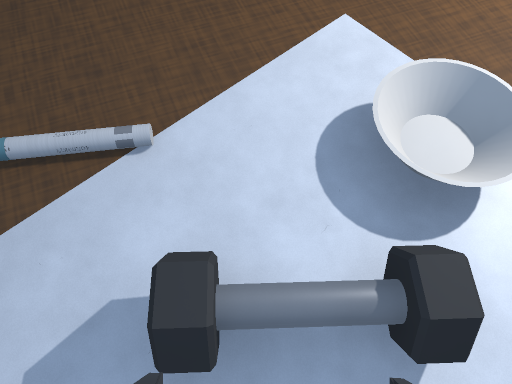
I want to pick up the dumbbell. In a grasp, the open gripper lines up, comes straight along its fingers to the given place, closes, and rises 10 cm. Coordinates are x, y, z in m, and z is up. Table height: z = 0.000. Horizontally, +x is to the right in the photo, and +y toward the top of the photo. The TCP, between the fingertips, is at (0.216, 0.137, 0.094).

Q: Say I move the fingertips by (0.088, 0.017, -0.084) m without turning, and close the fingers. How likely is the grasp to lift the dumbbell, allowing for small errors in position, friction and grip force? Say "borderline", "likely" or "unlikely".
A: unlikely
